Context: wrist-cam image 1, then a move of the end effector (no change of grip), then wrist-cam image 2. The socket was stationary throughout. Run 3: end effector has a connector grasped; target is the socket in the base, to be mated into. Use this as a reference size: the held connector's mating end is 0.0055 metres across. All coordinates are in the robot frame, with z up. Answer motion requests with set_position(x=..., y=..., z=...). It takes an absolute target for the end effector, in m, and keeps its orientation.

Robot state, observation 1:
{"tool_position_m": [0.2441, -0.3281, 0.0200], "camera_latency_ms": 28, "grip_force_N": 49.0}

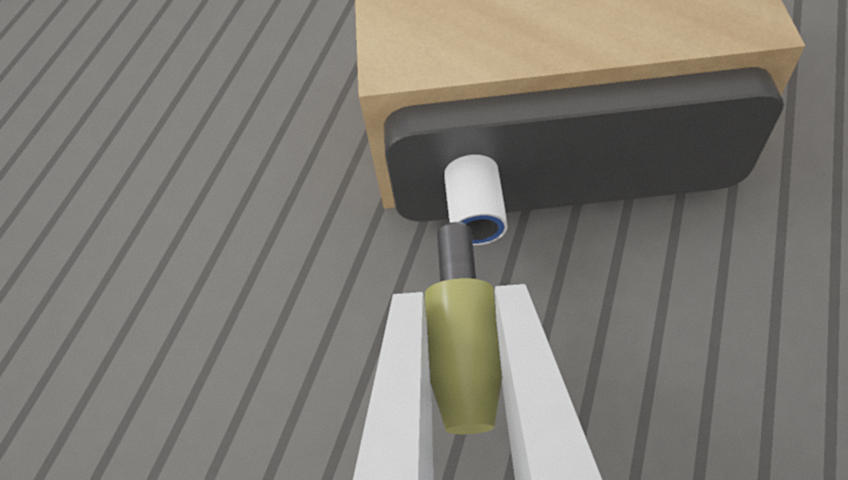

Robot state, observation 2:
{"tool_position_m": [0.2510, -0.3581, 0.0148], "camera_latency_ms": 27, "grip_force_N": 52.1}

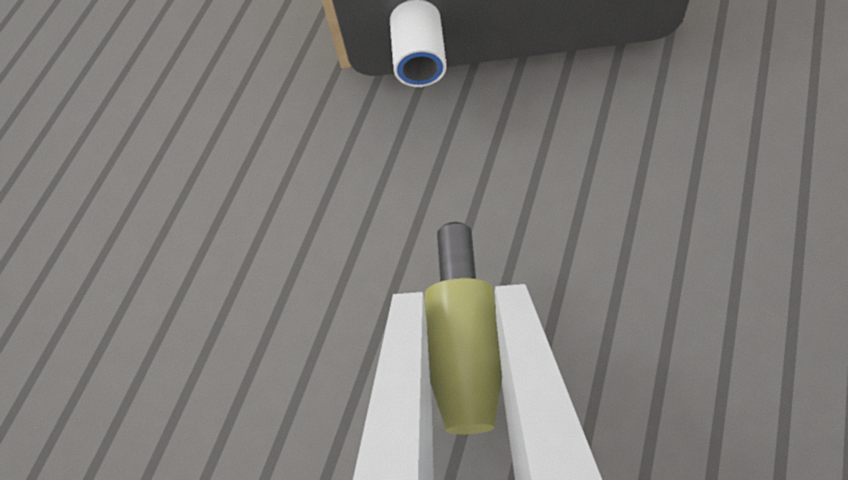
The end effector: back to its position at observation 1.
set_position(x=0.2441, y=-0.3281, z=0.0200)
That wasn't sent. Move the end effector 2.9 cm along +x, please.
set_position(x=0.2800, y=-0.3581, z=0.0148)
